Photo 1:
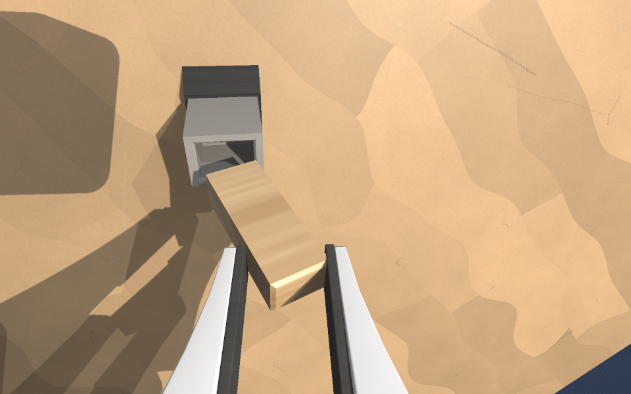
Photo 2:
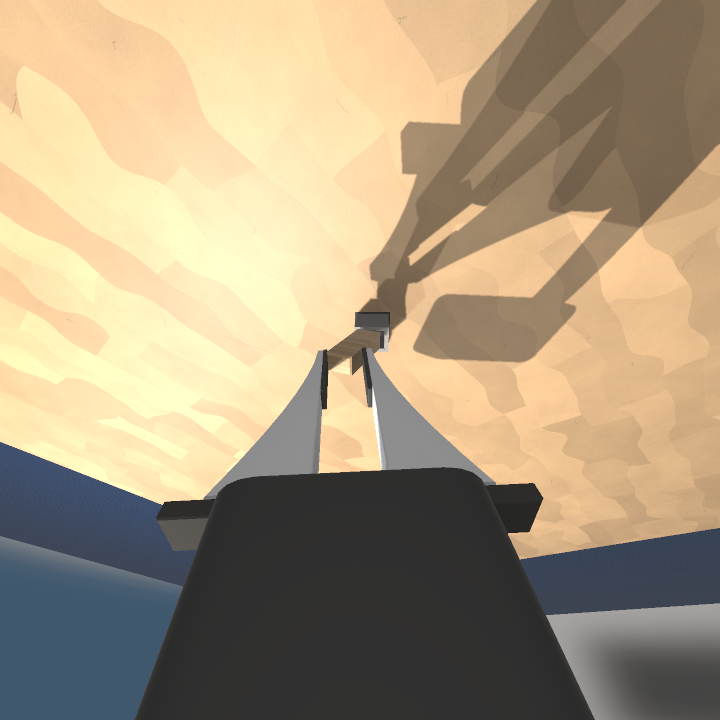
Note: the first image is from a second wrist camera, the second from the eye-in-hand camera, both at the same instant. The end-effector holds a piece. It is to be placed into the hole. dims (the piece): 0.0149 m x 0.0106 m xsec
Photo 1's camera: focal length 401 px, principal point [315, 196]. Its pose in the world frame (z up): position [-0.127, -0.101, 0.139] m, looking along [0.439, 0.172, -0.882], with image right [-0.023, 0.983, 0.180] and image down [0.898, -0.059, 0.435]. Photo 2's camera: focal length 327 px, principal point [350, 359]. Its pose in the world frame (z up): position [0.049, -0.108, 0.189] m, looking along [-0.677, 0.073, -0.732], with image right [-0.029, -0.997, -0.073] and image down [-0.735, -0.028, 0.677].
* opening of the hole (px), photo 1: [226, 160]
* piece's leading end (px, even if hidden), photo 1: [231, 179]
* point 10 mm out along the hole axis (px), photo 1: [226, 181]
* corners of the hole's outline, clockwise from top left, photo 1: [194, 144], [253, 141], [255, 175], [200, 179]
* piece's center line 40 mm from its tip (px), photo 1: [297, 281]
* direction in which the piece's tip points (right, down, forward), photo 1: [-0.51, -0.62, 0.60]
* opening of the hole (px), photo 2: [371, 339]
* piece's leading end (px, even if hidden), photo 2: [369, 337]
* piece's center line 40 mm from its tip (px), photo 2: [340, 362]
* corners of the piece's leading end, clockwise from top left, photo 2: [359, 329], [379, 332], [379, 346], [359, 342]
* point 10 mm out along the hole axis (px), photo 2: [371, 346]
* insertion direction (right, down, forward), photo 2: [0.08, -0.48, 0.87]
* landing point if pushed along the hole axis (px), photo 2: [369, 334]
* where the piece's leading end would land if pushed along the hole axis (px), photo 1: [231, 169]
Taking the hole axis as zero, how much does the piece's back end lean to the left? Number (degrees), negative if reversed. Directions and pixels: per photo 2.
21
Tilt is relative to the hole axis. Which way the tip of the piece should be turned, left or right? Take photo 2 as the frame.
It should be turned to the left.
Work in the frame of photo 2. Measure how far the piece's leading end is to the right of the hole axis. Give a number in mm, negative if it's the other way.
-1
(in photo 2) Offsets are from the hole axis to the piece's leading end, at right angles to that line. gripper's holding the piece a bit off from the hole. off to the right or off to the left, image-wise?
to the left
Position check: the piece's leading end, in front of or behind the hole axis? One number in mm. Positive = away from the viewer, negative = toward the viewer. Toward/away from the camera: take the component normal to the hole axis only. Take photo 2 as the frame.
-3
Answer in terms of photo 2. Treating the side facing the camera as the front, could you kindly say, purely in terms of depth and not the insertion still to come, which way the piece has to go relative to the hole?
Toward the back
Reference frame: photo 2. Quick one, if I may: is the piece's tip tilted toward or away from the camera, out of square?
Away
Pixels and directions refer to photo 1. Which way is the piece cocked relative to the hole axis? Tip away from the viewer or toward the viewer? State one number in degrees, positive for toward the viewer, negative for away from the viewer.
3
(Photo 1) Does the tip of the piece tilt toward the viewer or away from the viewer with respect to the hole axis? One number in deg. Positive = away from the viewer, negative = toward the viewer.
-3
